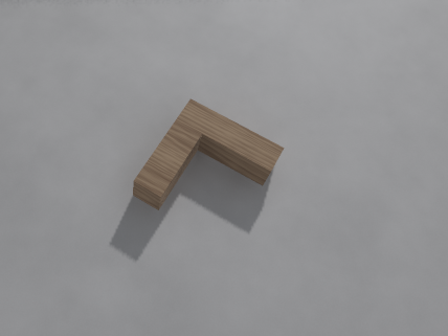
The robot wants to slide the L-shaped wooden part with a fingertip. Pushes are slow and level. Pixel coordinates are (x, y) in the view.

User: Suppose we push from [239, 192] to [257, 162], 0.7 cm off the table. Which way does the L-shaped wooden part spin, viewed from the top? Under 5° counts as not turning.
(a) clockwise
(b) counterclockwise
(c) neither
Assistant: b

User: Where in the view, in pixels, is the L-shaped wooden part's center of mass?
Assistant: [201, 151]

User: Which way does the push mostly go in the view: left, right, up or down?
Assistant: up
